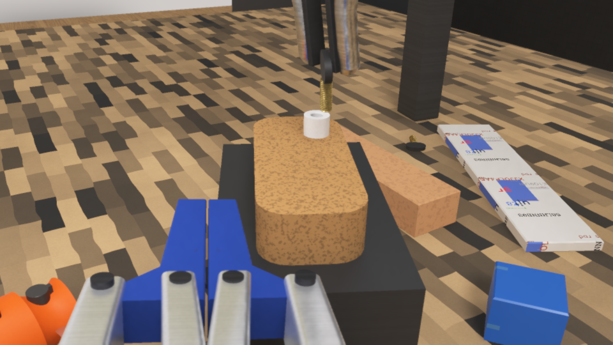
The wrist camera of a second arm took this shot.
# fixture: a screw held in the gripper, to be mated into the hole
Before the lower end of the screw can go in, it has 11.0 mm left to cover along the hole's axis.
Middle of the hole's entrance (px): (316, 114)
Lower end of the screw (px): (326, 109)
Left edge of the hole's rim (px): (310, 114)
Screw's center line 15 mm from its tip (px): (326, 66)
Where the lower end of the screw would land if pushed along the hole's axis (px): (324, 141)

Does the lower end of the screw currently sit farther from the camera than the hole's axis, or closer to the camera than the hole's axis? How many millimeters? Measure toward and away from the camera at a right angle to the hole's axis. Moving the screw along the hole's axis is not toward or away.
Closer, 24.6 mm

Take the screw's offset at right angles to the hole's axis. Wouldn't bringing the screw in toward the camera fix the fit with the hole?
No

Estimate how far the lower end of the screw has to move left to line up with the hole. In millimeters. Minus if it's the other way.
3.1

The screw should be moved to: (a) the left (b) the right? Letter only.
a

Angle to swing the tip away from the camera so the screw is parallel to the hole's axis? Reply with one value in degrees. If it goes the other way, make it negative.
-10

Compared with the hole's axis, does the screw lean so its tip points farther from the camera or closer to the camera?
Farther
